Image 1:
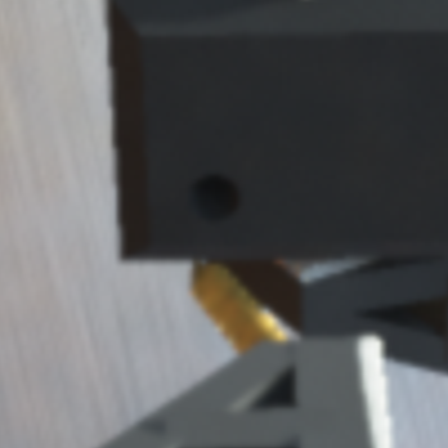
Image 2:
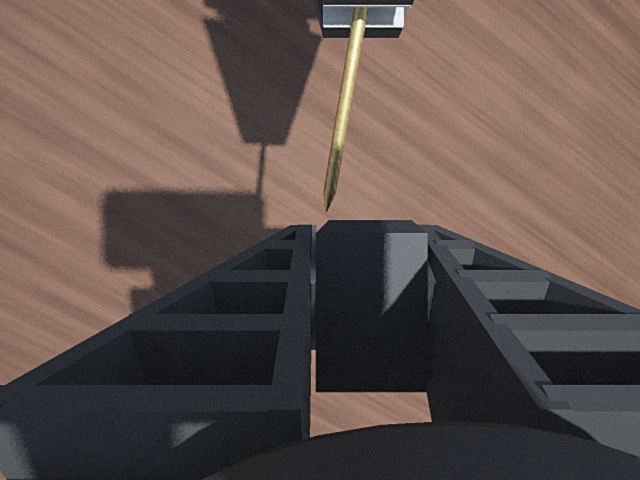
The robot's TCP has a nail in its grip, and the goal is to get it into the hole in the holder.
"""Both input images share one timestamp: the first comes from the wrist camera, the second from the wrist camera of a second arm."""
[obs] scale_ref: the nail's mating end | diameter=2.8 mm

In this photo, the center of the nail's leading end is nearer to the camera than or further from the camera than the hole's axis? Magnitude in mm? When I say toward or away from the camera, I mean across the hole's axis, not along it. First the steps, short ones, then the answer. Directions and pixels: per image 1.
Image 1: tip at x=194, y=265, hole at x=213, y=198
Image 2: tip at x=326, y=211, hole at x=343, y=222
Let g be the gap along the axis, d the offset away from image 1's camera, and s the offset to the right in image 1
s ≈ -1.1 mm
In image 1 it looks 4.4 mm out along the axis: 0.44 g + 0.9 d + 0.01 s = 4.4
In image 2 it looks 2.4 mm out along the axis: 1.0 g + 0.02 s = 2.4
Solving: g = 2.4 mm, d = 3.7 mm
So: 3.7 mm further
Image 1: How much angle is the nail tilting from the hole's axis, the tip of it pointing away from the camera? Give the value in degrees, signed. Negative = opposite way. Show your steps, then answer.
Tip at x=194, y=265
10 mm back along its center line: x=235, y=314
If it were straight, that would be at x=191, y=342
The difference has a component of 25.5 px nearer to the camera
At about 14.37 px/mm, that's 25.5 / 14.37 = 1.8 mm
Its rear end leans asin(1.8 / 10) = 10° that way, so its tip points further from the camera
So: 10
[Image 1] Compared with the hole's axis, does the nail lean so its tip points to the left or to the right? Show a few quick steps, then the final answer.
Tip at x=194, y=265
10 mm back along its center line: x=235, y=314
If it were straight, that would be at x=191, y=342
The difference has a component of 43.2 px to the right
At about 16.5 px/mm, that's 43.2 / 16.5 = 2.6 mm
Its rear end leans asin(2.6 / 10) = 15° that way, so its tip points to the left
So: Left
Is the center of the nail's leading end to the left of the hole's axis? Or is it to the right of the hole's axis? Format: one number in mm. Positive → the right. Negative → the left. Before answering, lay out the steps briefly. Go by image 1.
Tip at x=194, y=265, hole at x=213, y=198
Gap along the axis ≈ 2.4 mm
Pushed straight in, it lands at x=195, y=248
Its miss has a component of 16.4 px to the left
Scale that way ≈ 15.26 px/mm
Offset = 16.4 / 15.26 = 1.1 mm
So: -1.1
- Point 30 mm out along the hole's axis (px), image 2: x=343, y=83
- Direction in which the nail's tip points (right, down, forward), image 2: [-0.16, 0.94, 0.29]
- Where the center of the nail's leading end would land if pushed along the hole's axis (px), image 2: x=326, y=222
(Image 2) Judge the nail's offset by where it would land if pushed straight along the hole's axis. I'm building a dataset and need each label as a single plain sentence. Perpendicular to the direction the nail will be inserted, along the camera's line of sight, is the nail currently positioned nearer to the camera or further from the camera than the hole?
It is positioned further from the camera.
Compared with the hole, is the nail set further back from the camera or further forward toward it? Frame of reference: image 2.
Further back
